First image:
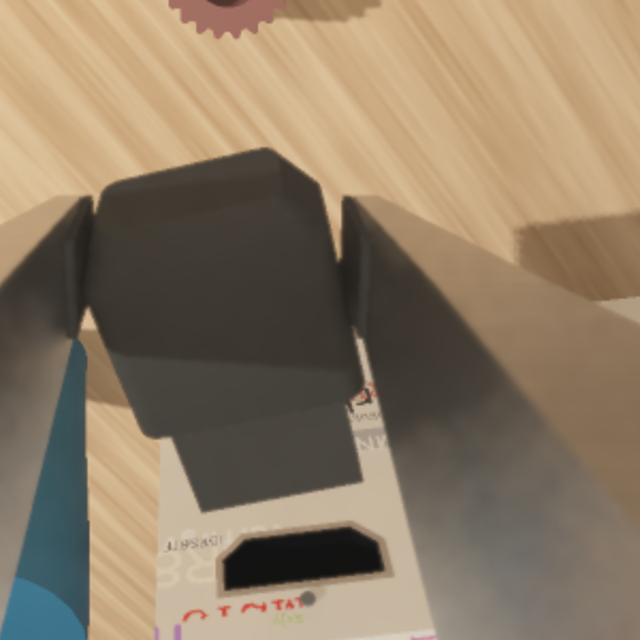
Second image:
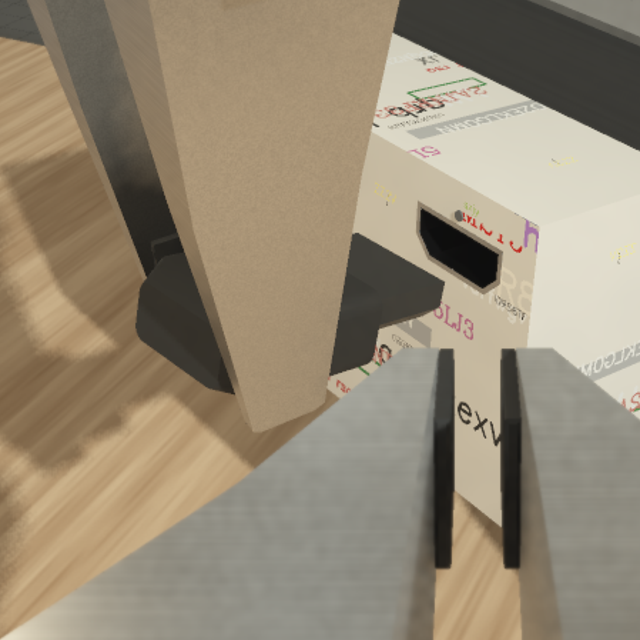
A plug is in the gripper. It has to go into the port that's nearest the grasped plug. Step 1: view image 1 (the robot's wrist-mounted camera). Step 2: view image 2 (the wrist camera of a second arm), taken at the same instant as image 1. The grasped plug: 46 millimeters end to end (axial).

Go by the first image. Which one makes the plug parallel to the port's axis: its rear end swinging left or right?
Right
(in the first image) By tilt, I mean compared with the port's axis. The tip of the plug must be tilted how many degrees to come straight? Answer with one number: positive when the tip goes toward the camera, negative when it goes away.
+8°
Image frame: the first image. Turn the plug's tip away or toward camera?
toward
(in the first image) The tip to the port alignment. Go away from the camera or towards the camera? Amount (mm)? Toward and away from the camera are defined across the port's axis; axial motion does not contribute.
Towards, 0.2 mm
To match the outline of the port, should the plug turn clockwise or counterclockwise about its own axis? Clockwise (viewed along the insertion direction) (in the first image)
Counterclockwise
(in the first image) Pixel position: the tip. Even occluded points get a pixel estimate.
x=279, y=473
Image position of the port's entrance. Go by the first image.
x=301, y=556
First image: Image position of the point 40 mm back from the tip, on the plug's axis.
x=202, y=231
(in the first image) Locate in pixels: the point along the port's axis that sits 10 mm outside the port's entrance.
x=294, y=499
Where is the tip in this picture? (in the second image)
x=397, y=277
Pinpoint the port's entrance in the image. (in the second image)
x=457, y=251
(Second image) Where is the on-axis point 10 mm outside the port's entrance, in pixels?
x=412, y=265
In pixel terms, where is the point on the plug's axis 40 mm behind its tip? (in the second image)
x=209, y=326
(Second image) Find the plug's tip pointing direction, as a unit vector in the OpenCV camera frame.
[0.65, -0.18, 0.74]
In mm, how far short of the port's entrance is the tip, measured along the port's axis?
14.4 mm
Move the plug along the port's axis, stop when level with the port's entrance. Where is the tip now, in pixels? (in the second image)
x=462, y=255
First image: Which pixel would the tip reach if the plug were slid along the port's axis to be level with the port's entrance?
x=289, y=556
